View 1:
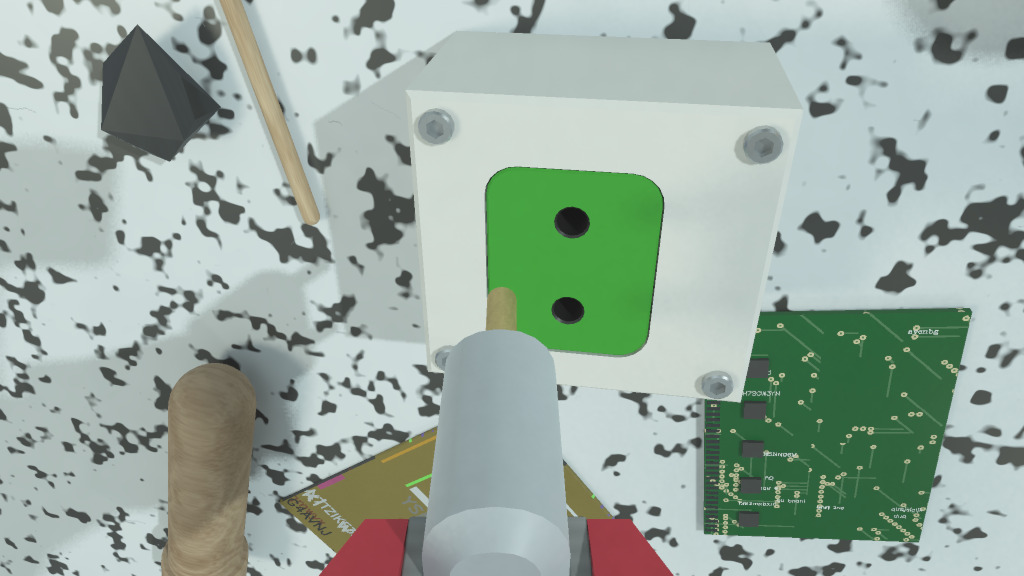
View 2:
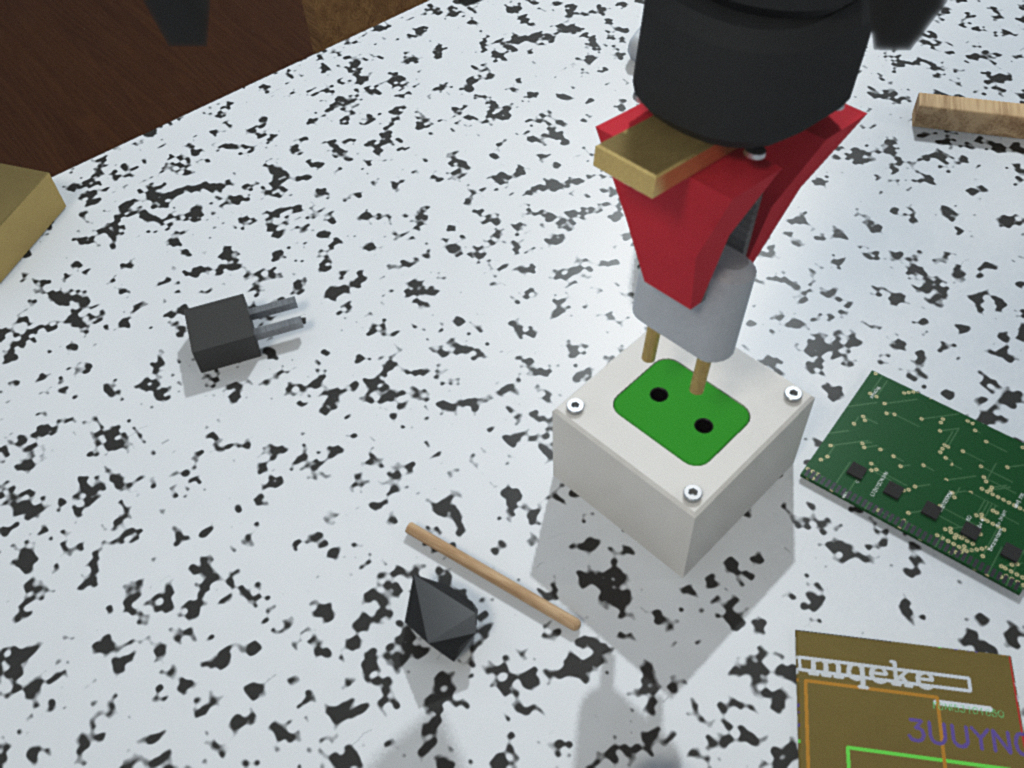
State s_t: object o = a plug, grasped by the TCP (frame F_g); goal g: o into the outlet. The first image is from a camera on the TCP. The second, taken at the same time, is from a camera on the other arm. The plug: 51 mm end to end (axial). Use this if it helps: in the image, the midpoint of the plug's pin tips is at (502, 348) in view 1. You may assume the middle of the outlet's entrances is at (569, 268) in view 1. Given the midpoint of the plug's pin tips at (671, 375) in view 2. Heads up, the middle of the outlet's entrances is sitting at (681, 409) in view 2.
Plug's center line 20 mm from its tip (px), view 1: (500, 436)
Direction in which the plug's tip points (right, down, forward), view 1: [0.00, -0.52, 0.85]
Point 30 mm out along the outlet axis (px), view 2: (690, 352)
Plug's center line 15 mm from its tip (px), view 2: (680, 339)
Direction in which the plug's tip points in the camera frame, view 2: [-0.05, 0.71, 0.70]
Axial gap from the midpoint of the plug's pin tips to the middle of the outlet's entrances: 26.1 mm
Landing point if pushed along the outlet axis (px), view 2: (664, 424)
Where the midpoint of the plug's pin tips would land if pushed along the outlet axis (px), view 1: (525, 264)
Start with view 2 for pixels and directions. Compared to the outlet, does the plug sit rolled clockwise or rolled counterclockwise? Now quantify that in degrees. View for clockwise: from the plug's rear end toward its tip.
0 degrees
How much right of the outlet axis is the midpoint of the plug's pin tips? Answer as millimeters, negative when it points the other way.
-4.6
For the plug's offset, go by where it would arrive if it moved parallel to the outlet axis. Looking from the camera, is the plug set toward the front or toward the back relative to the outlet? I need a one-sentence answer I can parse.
It is set toward the front.
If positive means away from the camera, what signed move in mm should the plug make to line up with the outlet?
+7.0 mm
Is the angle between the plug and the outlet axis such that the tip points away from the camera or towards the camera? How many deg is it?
8 degrees towards
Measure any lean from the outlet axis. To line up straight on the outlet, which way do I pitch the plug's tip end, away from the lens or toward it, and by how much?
Away from the lens, 8°
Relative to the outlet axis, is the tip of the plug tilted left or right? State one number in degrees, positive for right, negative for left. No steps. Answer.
-4
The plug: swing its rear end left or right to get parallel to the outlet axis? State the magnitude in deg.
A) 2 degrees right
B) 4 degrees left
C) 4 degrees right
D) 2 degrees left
B
